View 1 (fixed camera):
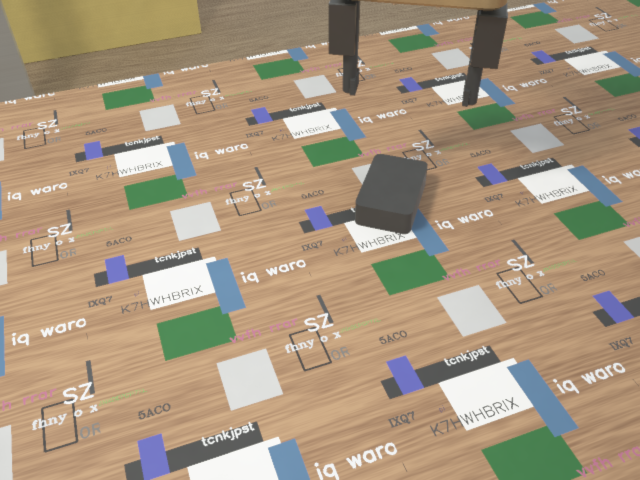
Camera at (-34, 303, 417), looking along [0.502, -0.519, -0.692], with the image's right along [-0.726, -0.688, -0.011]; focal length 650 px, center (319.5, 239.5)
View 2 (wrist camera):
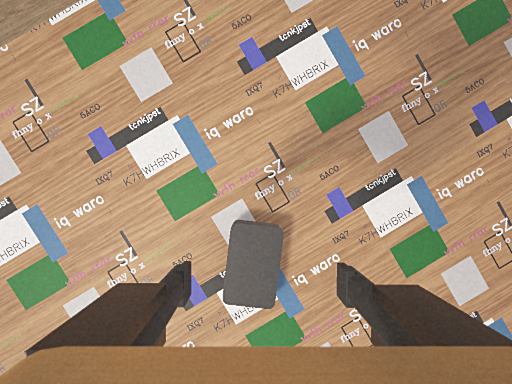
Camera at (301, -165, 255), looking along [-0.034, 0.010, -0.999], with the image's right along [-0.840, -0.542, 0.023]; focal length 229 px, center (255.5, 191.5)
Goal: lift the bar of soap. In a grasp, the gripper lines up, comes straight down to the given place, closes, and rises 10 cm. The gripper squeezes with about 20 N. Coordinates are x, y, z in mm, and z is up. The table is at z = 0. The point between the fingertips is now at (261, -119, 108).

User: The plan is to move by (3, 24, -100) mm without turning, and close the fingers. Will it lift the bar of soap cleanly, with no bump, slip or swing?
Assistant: Yes

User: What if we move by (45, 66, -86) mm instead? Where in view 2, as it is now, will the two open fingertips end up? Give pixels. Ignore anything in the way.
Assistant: (140, 274) and (233, 275)

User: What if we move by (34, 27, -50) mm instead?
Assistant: (155, 260) and (265, 261)

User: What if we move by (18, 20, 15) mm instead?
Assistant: (139, 301) and (301, 301)

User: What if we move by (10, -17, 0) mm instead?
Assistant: (192, 247) and (337, 249)

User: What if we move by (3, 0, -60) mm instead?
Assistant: (205, 249) and (308, 250)

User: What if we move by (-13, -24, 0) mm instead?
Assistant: (229, 257) and (373, 258)

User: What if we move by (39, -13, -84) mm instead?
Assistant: (187, 212) and (280, 213)

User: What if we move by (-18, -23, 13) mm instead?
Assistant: (232, 271) and (390, 272)
